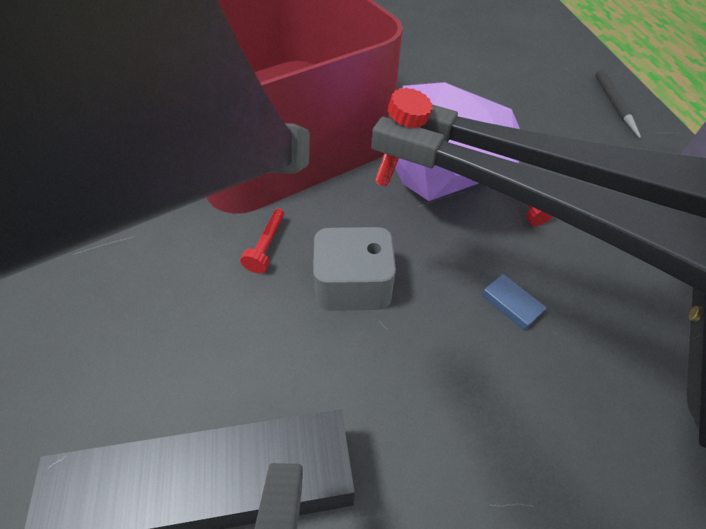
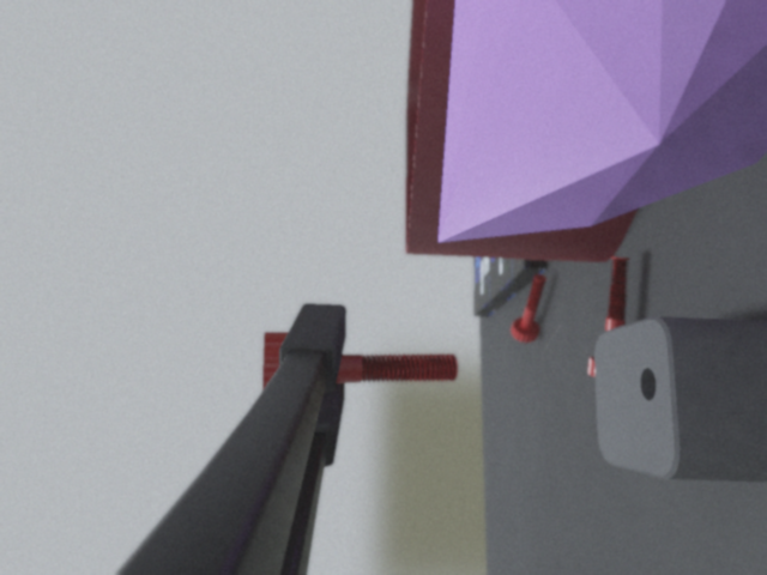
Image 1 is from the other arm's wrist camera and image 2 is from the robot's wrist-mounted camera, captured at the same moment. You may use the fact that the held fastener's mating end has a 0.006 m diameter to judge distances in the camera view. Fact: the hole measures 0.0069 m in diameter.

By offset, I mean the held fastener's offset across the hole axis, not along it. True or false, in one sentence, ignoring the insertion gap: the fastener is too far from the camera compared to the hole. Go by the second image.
False, it is not too far from the camera.
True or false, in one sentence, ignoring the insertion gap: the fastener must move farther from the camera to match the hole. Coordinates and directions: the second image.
True, it must move farther from the camera.
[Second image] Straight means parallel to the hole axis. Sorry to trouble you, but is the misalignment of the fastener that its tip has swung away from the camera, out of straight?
Yes
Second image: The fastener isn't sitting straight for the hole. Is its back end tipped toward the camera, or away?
Toward
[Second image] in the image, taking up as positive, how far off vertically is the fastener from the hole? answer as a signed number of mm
+2.0 mm
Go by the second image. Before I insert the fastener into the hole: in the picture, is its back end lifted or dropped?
Dropped
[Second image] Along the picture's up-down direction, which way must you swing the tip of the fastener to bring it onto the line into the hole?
Downward
